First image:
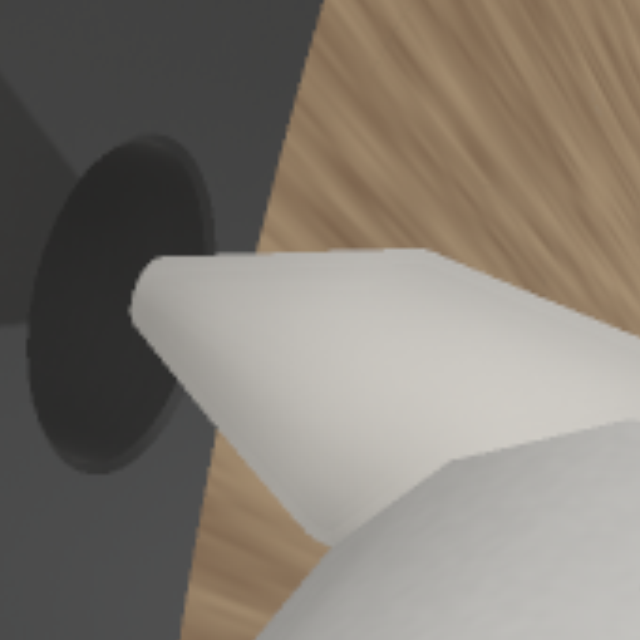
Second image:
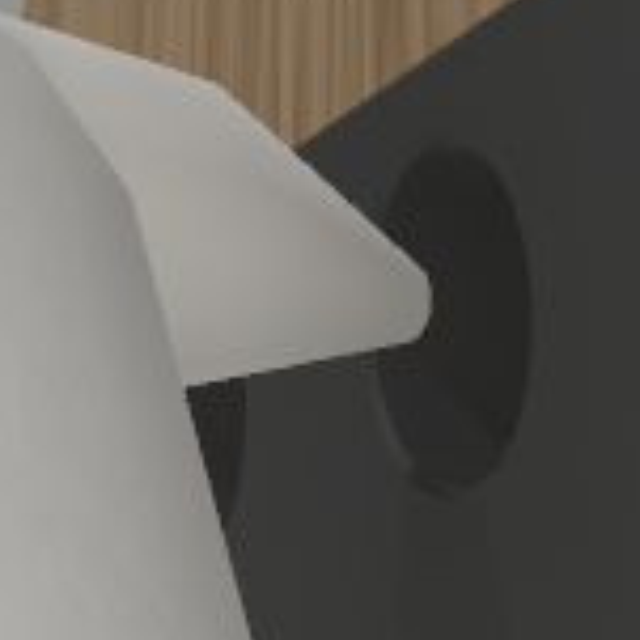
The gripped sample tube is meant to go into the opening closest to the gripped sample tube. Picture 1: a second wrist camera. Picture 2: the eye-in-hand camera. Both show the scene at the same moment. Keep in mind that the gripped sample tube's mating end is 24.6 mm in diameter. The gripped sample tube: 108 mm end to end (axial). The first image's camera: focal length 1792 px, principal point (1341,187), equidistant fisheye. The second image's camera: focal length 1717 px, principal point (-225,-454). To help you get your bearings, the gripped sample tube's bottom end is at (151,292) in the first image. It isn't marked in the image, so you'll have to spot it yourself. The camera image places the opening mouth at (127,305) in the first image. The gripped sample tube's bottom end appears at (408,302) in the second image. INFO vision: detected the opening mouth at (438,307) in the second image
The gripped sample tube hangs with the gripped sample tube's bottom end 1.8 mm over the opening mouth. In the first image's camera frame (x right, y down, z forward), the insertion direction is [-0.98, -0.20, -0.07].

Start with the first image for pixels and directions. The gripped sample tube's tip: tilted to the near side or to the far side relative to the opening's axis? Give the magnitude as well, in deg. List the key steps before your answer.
If it were straight, the gripped sample tube would be seen about 58° from end-on
It's seen about 63° from end-on
Its rear end leans 63 - 58 = 5° to the far side, so its tip points to the near side
=> 5° to the near side

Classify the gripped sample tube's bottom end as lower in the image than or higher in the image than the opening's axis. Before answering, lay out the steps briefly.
Tip at (151,292), opening at (127,305)
Gap along the axis ≈ 1.8 mm
Pushed straight in, it lands at (134,287)
Its miss has a component of 19.0 px toward the top of the picture
Scale that way ≈ 12.28 px/mm
Offset = 19.0 / 12.28 = 1.5 mm
=> higher

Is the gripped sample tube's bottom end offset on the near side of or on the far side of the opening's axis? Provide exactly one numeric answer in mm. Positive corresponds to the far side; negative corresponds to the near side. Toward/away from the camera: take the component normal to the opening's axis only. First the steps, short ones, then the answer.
The first image: tip at (151,292), opening at (127,305)
The second image: tip at (408,302), opening at (438,307)
Let g be the gap along the axis, d the offset away from the first image's camera, and s the offset downward in the first image
s ≈ -1.5 mm
In the first image it looks 1.7 mm out along the axis: 0.84 g + 0.54 d = 1.7
In the second image it looks 0.0 mm across the axis (down is positive): -0.96 d - 0.26 s = 0.0
Solving: g = 1.8 mm, d = 0.4 mm
=> 0.4
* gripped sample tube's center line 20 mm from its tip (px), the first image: (350,385)
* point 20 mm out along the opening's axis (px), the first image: (328,361)
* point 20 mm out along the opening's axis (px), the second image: (207,268)
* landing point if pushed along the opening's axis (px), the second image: (428,306)

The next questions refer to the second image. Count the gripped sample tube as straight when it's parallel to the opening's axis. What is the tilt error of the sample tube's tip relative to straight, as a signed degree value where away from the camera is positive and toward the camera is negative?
+7°

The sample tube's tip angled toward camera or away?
away
